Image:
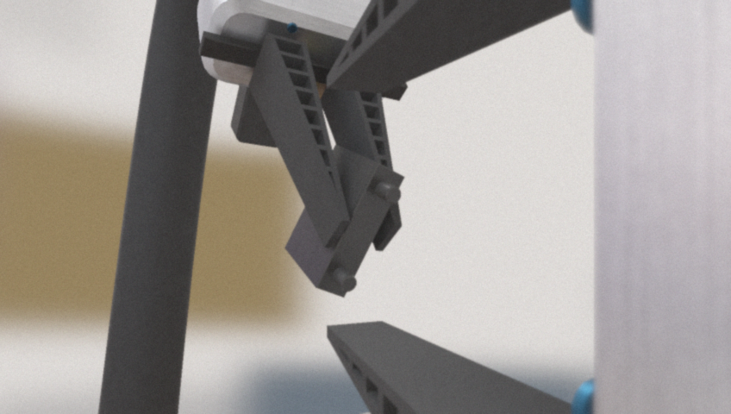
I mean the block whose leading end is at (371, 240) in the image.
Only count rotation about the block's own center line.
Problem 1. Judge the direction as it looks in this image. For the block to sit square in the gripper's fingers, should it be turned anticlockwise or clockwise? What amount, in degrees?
anticlockwise, 16°
